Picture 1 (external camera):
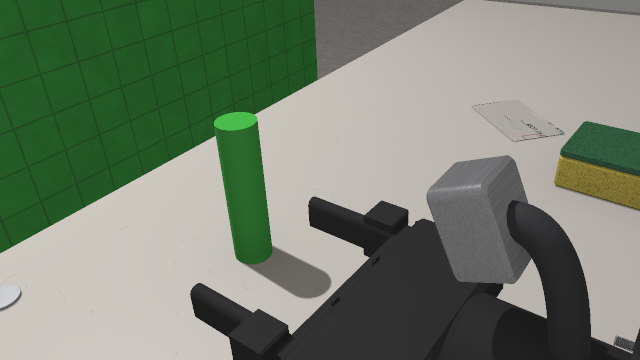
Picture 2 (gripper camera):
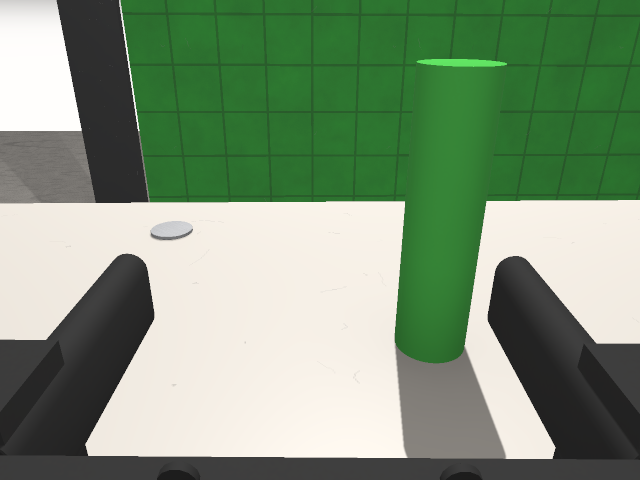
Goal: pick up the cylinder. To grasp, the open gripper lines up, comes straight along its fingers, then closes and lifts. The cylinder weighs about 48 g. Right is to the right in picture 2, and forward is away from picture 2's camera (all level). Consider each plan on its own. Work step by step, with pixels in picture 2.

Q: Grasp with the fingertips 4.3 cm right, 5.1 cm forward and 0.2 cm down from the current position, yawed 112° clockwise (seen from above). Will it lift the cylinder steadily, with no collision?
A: Open fingertips: [423, 276] and [464, 186]
Their height above the table: 4.9 cm
Way in: clear.
The fingers overlap it by 1.5 cm from their tips.
Width at the pads: 2.5 cm
Once gripped, the pads press on it head-on.
Weight: about 48 g
Center of mass: [442, 219]
The pads can hold that.
Answer: Yes

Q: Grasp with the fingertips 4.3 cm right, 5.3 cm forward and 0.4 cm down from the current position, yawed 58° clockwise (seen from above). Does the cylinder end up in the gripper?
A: Open fingertips: [374, 191] and [552, 273]
Their height above the table: 4.8 cm
Way in: clear.
The fingers overlap it by 1.5 cm from their tips.
Width at the pads: 2.5 cm
Once gripped, the pads press on it head-on.
Weight: about 48 g
Center of mass: [442, 219]
The pads can hold that.
Answer: Yes

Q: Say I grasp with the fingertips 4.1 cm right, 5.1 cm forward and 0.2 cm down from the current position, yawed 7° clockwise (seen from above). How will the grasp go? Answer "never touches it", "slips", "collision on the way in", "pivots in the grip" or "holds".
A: Open fingertips: [322, 214] and [572, 226]
Their height above the table: 5.0 cm
Way in: clear.
The fingers overlap it by 1.2 cm from their tips.
Width at the pads: 2.5 cm
Once gripped, the pads press on it about 10° from head-on.
Weight: about 48 g
Center of mass: [442, 219]
The pads can hold that.
Answer: holds

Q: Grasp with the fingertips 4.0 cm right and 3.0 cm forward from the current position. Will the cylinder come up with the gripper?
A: Open fingertips: [318, 241] and [595, 242]
Their height above the table: 5.2 cm
Way in: clear.
Between the pads: nothing. They close 0.9 cm short of it.
Answer: No
